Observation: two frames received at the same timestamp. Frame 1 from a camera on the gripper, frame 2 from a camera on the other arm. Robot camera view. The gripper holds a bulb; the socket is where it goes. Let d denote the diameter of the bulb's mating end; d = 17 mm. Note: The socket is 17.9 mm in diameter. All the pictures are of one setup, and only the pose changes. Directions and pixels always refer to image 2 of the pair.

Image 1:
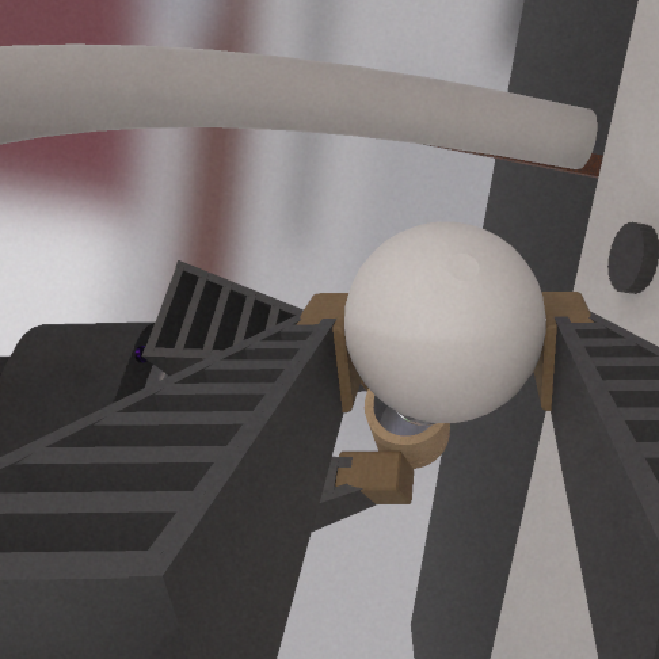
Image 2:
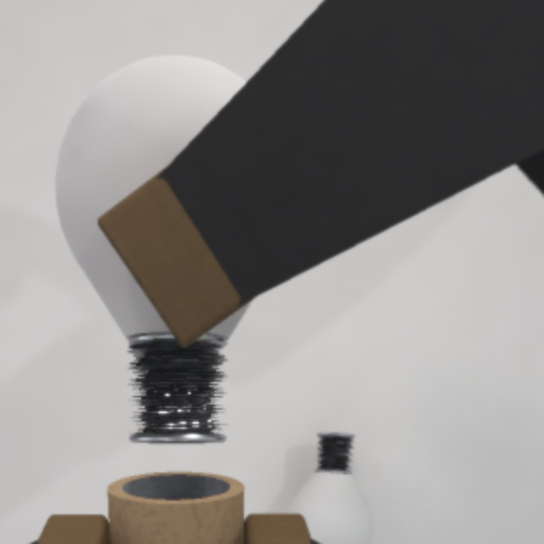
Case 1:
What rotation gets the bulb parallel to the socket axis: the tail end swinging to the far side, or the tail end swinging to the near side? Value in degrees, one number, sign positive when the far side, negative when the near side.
-9

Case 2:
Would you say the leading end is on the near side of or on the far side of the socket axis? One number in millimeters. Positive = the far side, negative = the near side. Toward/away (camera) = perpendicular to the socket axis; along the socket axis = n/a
4.4

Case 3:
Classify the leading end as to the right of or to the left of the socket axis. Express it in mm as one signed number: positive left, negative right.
-0.4

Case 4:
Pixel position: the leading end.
(178, 442)

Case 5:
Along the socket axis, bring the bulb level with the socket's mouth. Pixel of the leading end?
(178, 480)

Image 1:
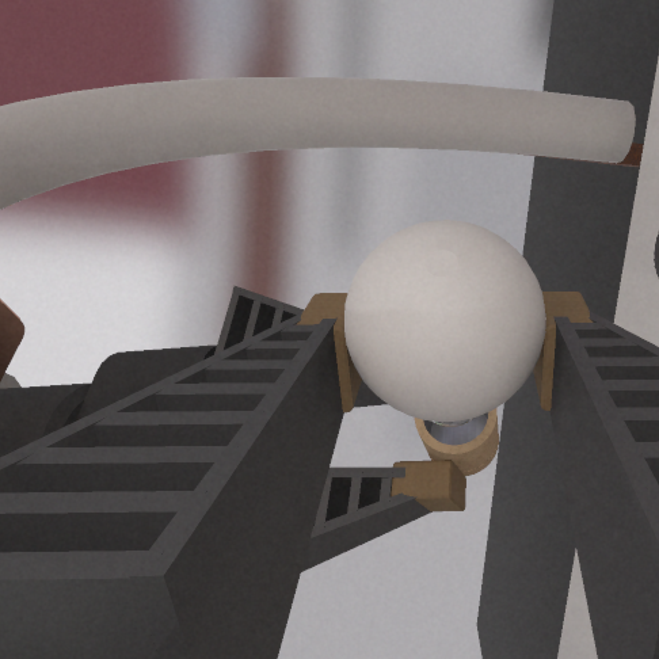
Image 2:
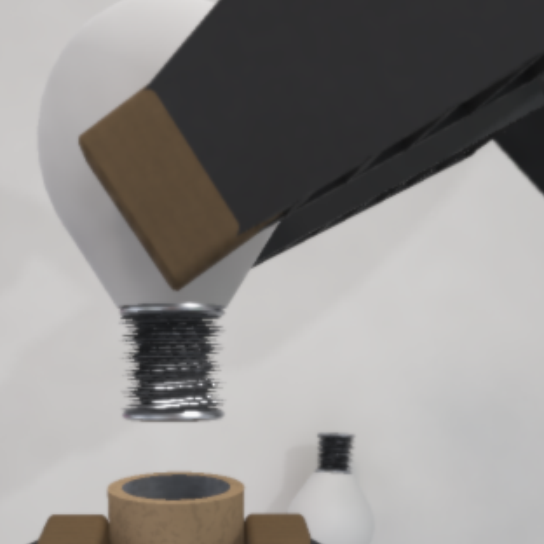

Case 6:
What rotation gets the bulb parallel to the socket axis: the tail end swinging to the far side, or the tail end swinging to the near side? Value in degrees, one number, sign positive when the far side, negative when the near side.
-4

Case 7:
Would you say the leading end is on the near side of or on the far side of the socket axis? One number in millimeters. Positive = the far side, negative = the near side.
0.0

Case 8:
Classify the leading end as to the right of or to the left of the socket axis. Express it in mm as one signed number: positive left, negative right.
0.2

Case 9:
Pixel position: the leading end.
(173, 418)

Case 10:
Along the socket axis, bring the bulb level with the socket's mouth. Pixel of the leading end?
(174, 486)

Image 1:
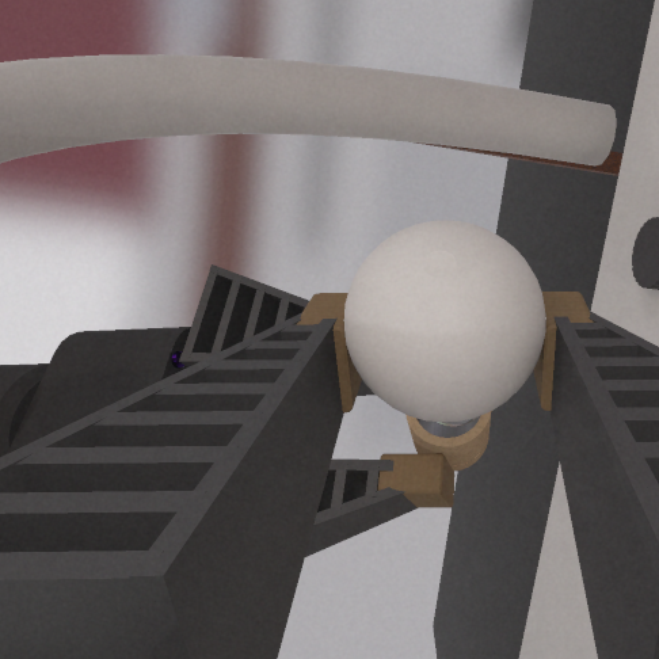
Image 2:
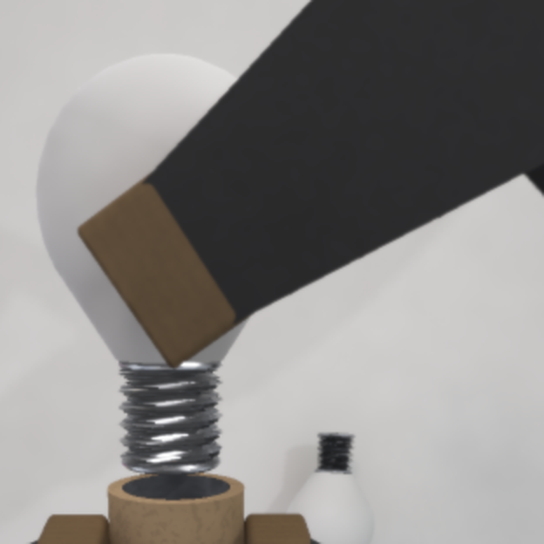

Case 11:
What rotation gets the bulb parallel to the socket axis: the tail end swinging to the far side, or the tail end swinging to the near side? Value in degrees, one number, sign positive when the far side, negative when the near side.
1

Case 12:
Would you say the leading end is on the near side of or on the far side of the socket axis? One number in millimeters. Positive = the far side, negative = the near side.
1.6

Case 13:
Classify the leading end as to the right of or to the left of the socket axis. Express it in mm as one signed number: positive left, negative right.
0.7

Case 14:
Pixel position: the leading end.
(171, 464)

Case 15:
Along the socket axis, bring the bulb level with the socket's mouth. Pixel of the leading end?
(171, 484)
